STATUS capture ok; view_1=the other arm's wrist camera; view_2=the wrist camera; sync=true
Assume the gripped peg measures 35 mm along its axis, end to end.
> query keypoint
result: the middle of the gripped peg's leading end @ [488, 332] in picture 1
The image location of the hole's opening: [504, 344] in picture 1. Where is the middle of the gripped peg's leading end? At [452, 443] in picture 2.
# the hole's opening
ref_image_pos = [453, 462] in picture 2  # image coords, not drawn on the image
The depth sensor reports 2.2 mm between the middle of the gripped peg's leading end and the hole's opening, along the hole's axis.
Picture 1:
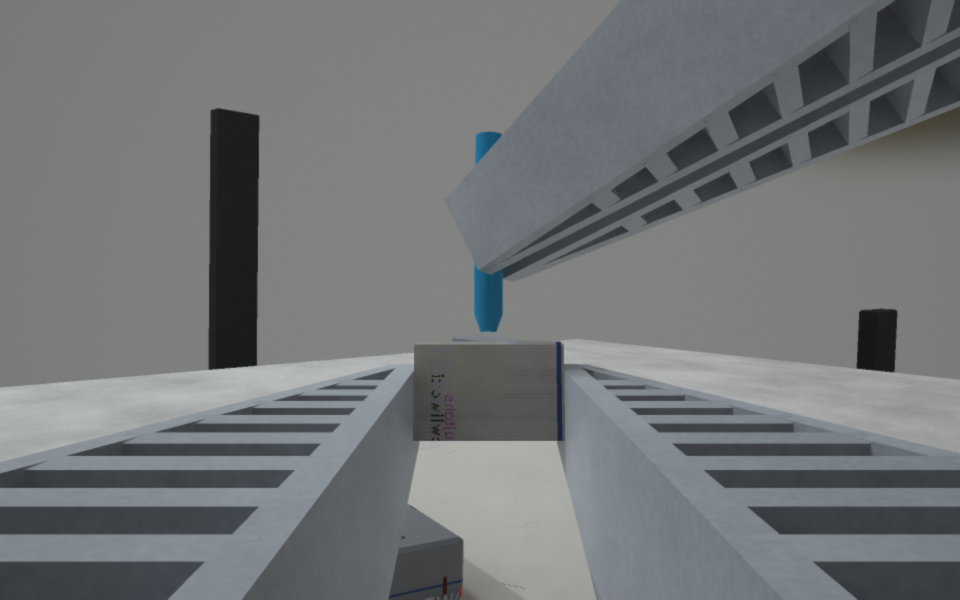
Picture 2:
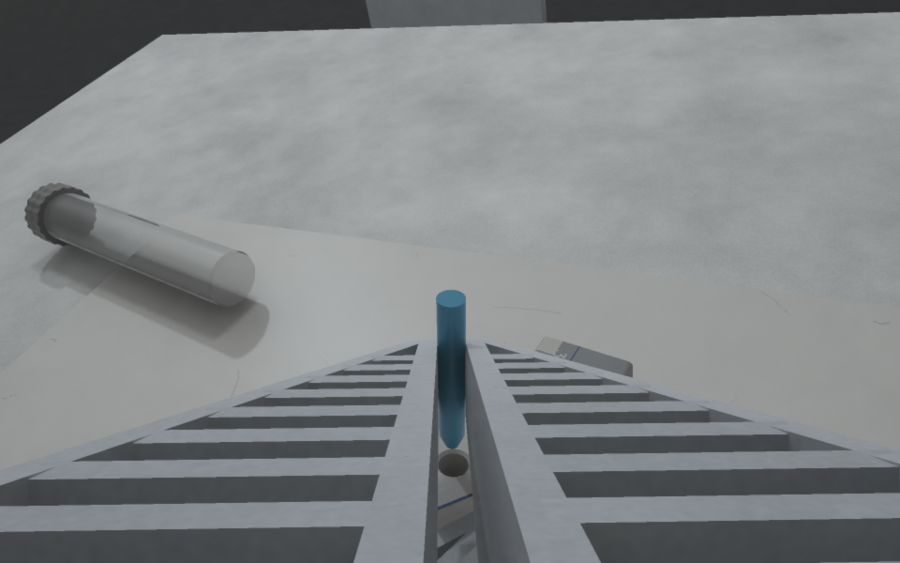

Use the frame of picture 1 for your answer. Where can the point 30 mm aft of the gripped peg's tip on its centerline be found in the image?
[489, 165]

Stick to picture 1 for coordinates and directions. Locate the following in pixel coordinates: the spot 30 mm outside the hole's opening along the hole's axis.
[503, 176]

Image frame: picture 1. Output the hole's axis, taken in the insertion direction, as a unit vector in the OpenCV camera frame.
[0.00, 0.99, -0.13]

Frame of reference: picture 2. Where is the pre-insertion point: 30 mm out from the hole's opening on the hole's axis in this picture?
[453, 343]

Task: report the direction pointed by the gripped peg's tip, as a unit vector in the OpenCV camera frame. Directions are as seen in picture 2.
[0.01, 0.83, 0.56]

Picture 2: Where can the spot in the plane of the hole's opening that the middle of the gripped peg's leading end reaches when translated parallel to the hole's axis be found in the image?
[452, 451]

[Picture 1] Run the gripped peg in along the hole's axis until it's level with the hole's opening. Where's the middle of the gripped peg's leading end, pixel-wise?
[488, 345]

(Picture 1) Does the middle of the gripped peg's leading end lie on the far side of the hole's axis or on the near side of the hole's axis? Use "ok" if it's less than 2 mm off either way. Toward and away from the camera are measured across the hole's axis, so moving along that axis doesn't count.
ok

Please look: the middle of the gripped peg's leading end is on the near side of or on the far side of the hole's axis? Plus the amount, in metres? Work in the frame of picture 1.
Far side, 0.0011 m

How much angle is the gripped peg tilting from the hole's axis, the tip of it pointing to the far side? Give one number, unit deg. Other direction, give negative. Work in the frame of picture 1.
0

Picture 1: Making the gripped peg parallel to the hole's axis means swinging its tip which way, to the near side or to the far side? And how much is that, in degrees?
0°

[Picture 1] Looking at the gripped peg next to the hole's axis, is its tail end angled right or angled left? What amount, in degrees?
0°

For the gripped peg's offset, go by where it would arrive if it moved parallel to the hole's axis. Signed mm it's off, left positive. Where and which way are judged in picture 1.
2.8 mm

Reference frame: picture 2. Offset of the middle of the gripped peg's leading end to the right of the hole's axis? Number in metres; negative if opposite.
-0.0002
